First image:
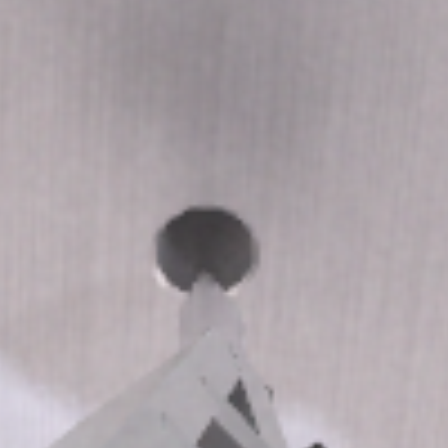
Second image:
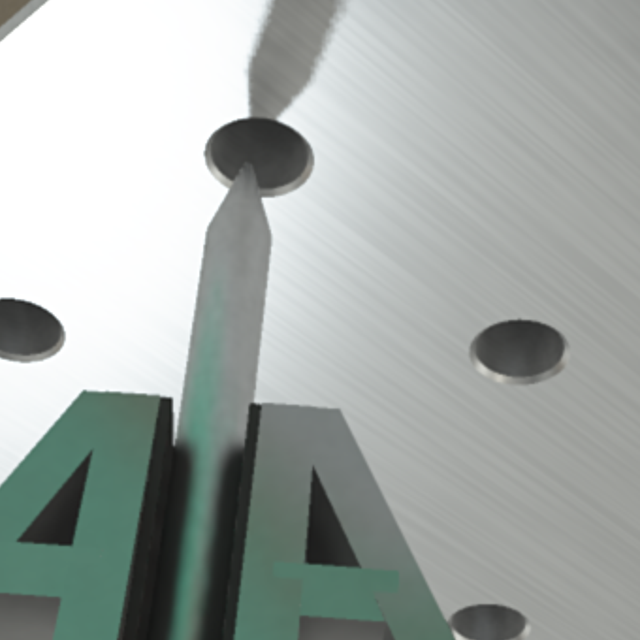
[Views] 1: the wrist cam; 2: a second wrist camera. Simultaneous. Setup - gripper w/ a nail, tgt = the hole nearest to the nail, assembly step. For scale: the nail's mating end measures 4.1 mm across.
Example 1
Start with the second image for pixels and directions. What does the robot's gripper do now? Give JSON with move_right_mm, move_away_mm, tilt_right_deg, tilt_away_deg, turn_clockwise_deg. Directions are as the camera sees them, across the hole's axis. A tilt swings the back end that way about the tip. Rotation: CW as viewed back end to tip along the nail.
{"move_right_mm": 0.6, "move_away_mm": 0.5, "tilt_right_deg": 0, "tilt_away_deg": 0, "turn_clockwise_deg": 0}
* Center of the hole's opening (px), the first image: [205, 254]
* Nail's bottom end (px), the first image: [204, 275]
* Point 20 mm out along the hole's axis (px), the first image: [220, 413]
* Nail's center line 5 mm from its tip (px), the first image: [208, 312]
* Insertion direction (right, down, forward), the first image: [-0.01, -0.43, 0.90]
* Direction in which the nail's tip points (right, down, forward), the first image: [-0.01, -0.43, 0.90]
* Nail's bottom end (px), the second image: [247, 166]
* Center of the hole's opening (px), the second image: [258, 158]
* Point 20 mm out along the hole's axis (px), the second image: [229, 400]
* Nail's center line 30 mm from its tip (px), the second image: [197, 561]
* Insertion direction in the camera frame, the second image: [0.06, -0.74, 0.67]
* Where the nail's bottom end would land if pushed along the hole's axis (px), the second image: [249, 151]
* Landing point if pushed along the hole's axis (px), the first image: [203, 266]

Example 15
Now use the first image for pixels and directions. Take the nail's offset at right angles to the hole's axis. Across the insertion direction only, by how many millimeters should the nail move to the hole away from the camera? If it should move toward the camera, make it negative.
-0.8 mm
